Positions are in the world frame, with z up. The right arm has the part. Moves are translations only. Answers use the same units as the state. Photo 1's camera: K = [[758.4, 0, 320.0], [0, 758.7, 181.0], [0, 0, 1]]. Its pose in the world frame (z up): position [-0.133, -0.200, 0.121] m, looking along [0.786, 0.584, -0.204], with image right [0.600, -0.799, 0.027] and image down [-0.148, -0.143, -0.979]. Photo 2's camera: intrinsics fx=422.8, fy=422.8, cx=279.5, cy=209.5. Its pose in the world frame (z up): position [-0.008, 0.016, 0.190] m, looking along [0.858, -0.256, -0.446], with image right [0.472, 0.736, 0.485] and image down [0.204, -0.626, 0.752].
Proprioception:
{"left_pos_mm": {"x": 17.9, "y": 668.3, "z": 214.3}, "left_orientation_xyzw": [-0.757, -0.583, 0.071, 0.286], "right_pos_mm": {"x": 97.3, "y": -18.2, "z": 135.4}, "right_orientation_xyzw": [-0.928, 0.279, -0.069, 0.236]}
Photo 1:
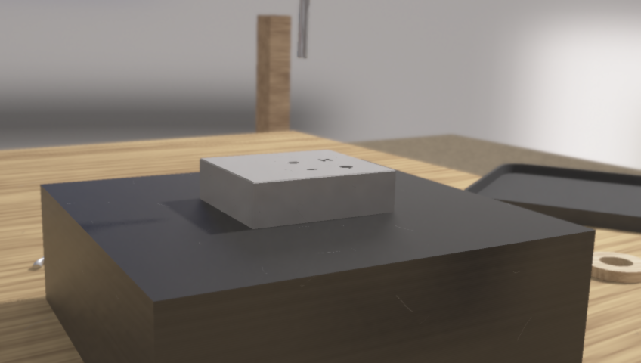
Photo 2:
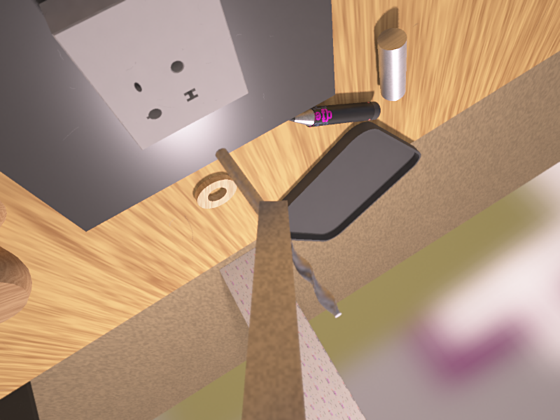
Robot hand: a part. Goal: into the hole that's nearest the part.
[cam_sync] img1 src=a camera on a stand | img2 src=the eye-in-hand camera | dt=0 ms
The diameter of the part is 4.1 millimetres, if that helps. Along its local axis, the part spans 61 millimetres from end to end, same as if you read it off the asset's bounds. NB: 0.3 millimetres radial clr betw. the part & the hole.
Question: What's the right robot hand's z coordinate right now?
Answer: 135.4 mm

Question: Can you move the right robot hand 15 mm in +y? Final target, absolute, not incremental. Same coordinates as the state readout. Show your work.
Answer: Now at {"x": 97.3, "y": -18.2, "z": 135.4}
Move by {"x": 0.0, "y": 15.0, "z": 0.0}
x: 97.3 + 0.0 = 97.3
y: -18.2 + 15.0 = -3.2
z: 135.4 + 0.0 = 135.4
Final answer: {"x": 97.3, "y": -3.2, "z": 135.4}
